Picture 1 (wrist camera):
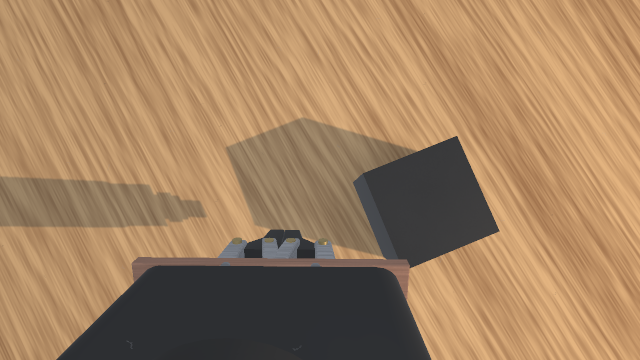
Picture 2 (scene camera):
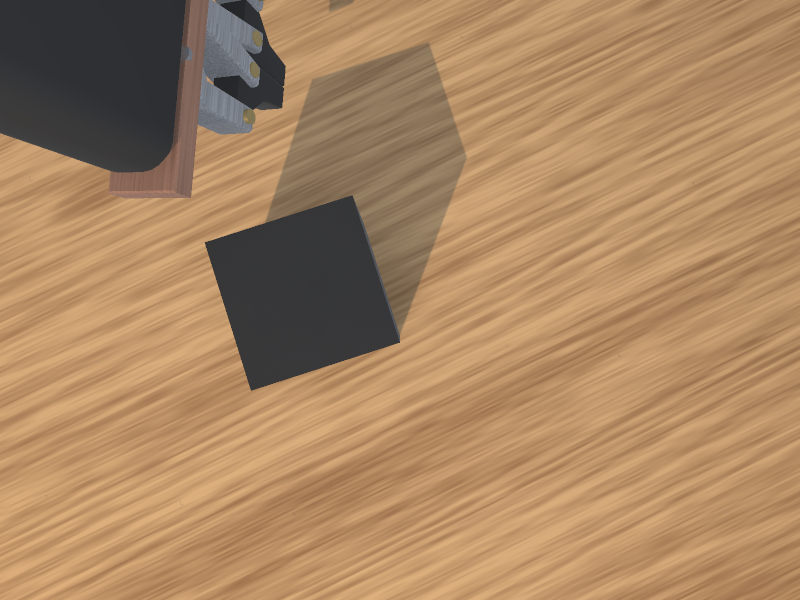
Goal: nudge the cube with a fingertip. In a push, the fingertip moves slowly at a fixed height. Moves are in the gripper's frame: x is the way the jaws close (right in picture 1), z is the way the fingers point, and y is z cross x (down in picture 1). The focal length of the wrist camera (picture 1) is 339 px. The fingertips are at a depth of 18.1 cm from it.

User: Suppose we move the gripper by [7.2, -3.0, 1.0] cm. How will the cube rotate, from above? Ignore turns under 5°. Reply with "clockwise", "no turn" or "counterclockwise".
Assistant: clockwise

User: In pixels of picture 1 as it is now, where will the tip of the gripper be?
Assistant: [418, 181]

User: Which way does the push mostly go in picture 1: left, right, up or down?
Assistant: right

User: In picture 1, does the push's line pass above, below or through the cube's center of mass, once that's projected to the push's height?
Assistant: Above it
